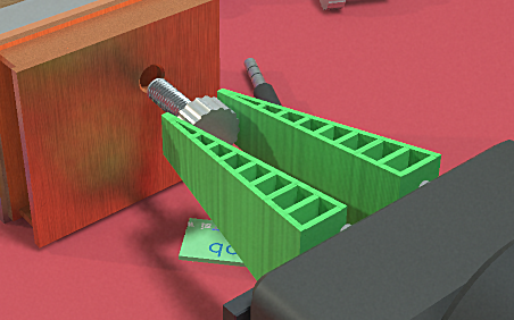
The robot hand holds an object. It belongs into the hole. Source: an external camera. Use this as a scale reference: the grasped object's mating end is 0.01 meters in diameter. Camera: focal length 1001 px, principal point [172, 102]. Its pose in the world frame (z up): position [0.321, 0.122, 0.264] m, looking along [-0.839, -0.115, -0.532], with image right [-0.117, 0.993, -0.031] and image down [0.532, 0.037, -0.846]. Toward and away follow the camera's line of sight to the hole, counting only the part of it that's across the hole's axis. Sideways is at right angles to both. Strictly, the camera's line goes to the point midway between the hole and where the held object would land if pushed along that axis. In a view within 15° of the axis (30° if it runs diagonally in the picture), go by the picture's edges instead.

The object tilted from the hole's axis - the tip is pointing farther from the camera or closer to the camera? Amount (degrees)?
4 deg farther

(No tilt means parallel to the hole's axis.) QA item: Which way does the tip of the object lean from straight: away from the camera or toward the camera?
The tip leans 4° away from the camera.

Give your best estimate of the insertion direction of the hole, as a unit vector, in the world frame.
[-0.73, -0.69, 0.00]

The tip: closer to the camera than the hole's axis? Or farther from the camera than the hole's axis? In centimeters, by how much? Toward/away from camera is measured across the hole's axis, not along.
0.2 cm farther

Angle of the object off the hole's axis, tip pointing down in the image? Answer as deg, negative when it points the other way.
-4

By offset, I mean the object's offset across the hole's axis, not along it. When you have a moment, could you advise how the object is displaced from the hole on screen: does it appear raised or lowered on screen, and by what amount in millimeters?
Lowered, 2 mm

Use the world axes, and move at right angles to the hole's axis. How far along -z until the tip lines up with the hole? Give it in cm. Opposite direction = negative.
-0.3

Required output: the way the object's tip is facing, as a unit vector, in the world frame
[-0.79, -0.62, 0.00]

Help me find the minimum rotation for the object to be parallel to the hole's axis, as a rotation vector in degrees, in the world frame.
[0, 0, 5]

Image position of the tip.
[156, 88]

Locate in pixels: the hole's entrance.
[152, 78]

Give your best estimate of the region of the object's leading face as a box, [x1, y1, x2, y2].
[146, 77, 167, 99]

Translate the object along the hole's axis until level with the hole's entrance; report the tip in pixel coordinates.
[151, 85]

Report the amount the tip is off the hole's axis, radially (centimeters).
0.3
